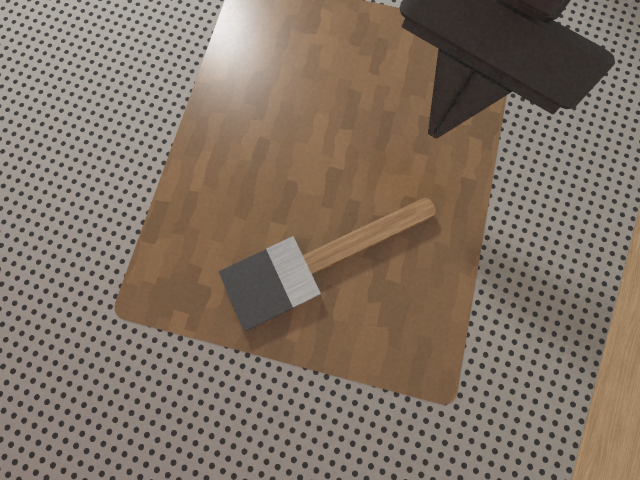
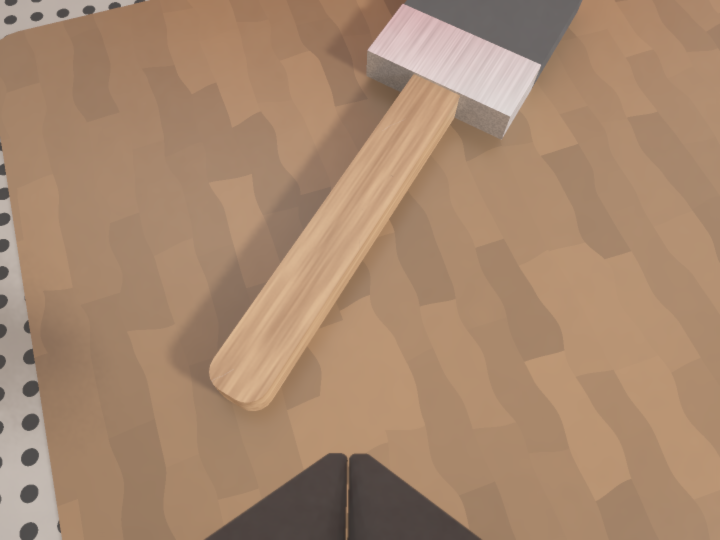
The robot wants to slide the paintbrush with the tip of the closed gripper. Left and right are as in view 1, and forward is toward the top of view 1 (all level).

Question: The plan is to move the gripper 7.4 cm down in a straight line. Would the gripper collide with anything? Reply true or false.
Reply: true
